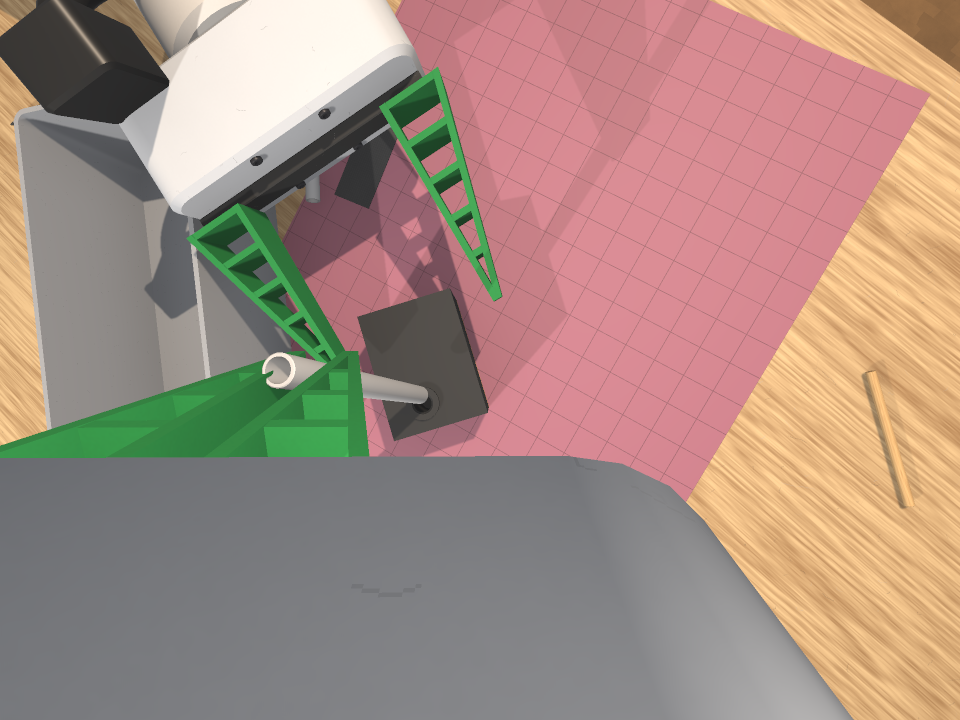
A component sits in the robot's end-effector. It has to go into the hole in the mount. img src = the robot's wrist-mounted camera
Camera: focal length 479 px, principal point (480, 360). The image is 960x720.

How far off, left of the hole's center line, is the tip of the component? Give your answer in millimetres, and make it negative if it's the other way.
0
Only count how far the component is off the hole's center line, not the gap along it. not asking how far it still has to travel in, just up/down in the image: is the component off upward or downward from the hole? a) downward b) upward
b
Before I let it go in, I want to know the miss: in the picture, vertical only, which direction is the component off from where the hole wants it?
Up
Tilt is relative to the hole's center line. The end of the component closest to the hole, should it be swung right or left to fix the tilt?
It should be swung left.
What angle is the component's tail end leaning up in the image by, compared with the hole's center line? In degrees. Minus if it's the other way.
+5
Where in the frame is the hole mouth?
(422, 403)
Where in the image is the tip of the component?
(419, 395)
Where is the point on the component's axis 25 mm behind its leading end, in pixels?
(402, 392)
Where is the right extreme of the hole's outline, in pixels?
(431, 403)
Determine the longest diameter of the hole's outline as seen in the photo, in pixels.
18
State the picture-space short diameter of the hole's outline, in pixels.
18
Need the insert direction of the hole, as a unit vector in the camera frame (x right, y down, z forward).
[0.03, 0.03, 1.00]
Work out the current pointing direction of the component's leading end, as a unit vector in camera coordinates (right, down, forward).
[0.15, 0.12, 0.98]
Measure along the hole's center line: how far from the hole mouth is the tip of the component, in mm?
Can't tell exactly from nearly end-on: probably 0 to 21 mm. A side view would settle it.
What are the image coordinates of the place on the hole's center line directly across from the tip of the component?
(418, 405)
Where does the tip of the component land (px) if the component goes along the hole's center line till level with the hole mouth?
(423, 393)
